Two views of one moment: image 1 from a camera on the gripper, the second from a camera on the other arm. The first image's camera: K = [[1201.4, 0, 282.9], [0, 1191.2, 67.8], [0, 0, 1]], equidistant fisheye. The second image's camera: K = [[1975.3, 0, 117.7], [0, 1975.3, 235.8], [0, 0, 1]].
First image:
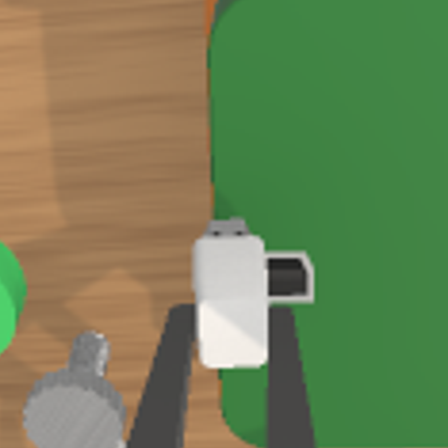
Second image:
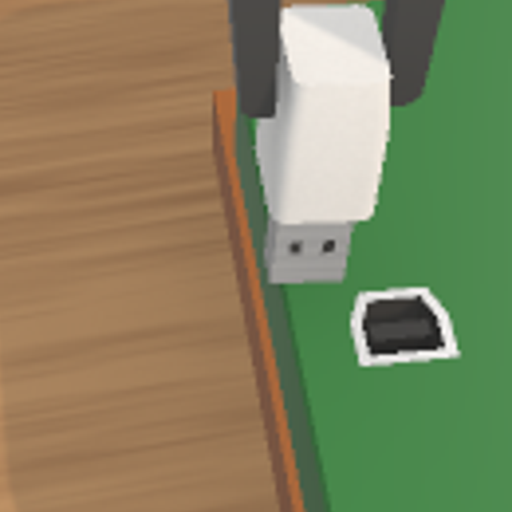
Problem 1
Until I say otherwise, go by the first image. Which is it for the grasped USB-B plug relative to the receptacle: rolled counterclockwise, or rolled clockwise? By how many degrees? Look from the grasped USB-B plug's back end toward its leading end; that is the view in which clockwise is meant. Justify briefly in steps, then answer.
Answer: Across its leading end, its midline runs from (203,238) to (251,237)
Matched to the receptacle, that would run from (203,238) to (251,237)
So it's rolled about 0°
Answer: 0°
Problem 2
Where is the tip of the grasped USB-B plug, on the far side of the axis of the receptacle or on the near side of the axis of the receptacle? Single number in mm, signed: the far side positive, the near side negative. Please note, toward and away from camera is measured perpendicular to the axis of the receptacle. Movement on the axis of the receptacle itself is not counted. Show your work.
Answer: The first image: leading end at (227,238), receptacle at (284,276)
The second image: leading end at (301,259), receptacle at (400,325)
Let g be the gap along the axis, d the offset away from the first image's camera, and s the offset to the right in the first image
s ≈ -9.9 mm
In the first image it looks -6.6 mm out along the axis: 0.51 g + 0.86 d + 0.04 s = -6.6
In the second image it looks 5.8 mm out along the axis: 0.63 g - 0.75 d + 0.18 s = 5.8
Solving: g = 2.0 mm, d = -8.4 mm
Answer: -8.4
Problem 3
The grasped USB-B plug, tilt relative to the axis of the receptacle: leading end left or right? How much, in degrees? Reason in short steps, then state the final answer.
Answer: Leading end at (227,238)
30 mm back along its center line: (233,330)
If it were straight, that would be at (218,336)
The difference has a component of 14.4 px right
At about 6.89 px/mm, that's 14.4 / 6.89 = 2.1 mm
Its back end leans asin(2.1 / 30) = 4° that way, so its leading end points left
Answer: left, 4°
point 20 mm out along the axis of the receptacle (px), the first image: (284,341)
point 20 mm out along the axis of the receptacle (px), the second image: (416,199)
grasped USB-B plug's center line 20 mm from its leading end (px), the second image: (321,125)
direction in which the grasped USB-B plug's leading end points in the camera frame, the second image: [-0.04, 0.69, 0.72]
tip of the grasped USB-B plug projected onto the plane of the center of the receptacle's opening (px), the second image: (300,271)
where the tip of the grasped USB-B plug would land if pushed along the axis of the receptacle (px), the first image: (227,232)
